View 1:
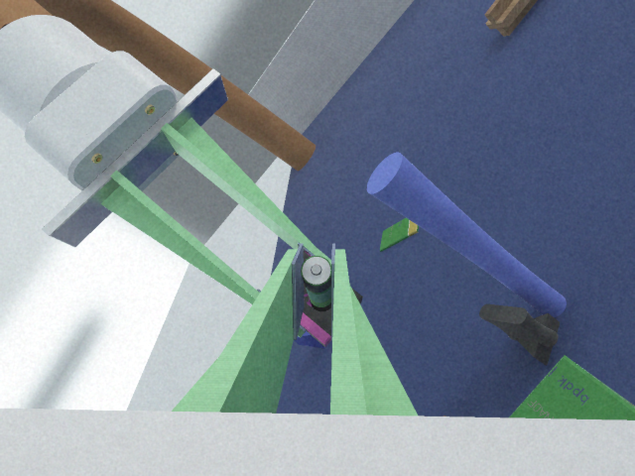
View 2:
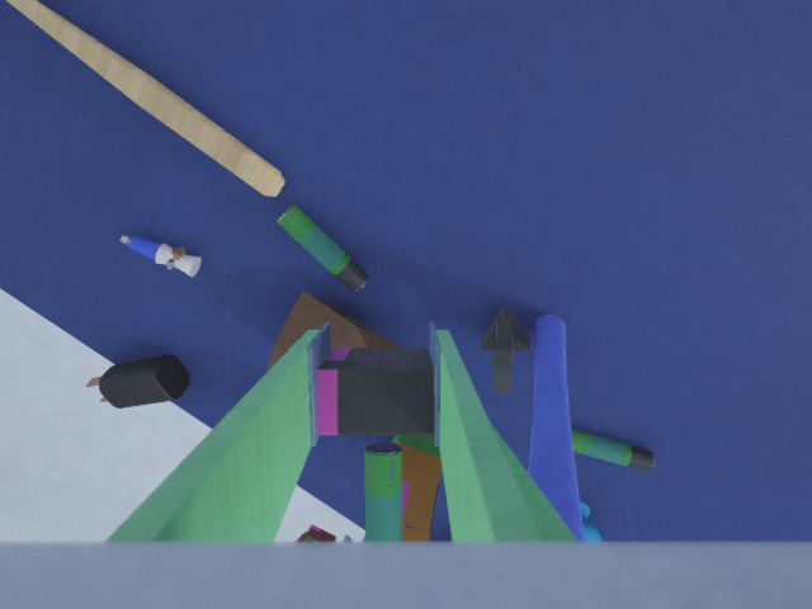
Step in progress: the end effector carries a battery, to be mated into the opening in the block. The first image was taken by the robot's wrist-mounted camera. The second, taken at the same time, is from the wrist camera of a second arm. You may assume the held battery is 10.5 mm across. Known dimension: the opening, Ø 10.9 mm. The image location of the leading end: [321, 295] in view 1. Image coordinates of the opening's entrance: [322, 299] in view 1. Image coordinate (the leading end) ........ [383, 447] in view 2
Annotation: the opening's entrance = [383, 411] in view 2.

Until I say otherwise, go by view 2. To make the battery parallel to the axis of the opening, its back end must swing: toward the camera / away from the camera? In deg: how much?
0°
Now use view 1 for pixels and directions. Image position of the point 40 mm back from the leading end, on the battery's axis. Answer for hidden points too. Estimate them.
[317, 273]
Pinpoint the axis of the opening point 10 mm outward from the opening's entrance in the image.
[321, 295]
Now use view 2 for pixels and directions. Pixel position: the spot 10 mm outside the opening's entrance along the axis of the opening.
[383, 446]
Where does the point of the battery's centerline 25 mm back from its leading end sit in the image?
[383, 533]
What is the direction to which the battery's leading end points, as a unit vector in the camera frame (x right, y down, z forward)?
[0.00, -1.00, -0.07]
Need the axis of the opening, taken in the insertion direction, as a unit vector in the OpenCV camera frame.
[0.00, -1.00, -0.07]
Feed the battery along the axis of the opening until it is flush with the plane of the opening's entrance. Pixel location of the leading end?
[383, 411]
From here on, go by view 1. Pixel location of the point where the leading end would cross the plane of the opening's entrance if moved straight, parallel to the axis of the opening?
[322, 299]
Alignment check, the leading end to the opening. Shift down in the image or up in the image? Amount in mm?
0.0 mm
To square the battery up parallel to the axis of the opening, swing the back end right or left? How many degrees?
0°
